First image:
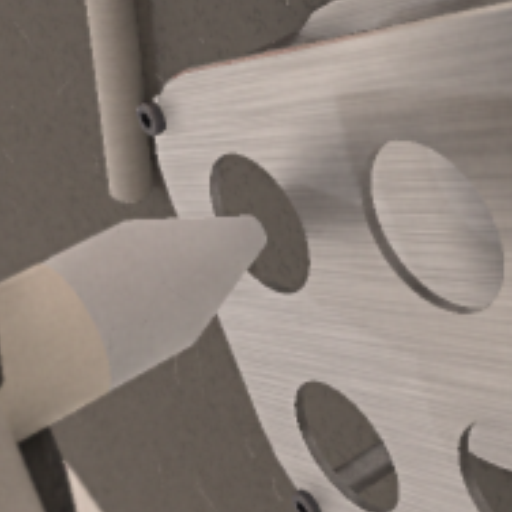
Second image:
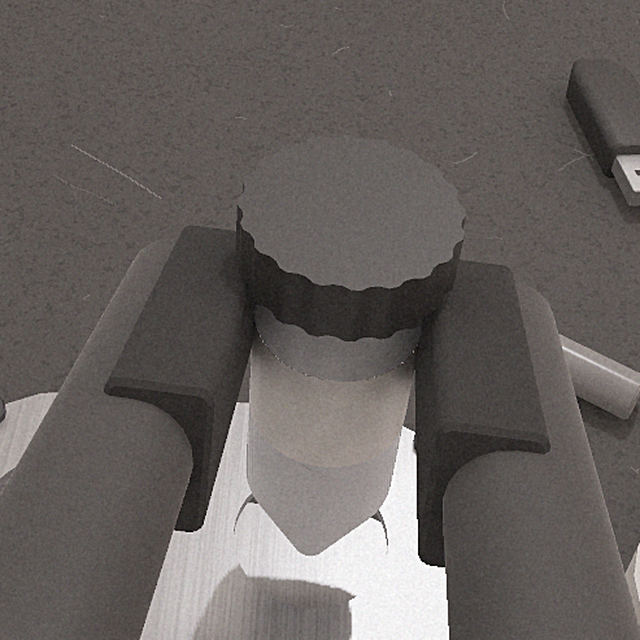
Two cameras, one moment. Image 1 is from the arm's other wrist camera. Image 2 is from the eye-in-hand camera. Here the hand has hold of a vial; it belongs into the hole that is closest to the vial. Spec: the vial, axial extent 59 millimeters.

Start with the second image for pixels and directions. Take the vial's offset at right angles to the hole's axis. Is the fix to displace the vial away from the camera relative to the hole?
Yes
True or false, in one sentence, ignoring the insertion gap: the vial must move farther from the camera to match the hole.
True, it must move farther from the camera.
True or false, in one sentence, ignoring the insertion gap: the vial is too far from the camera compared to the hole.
False, it is not too far from the camera.
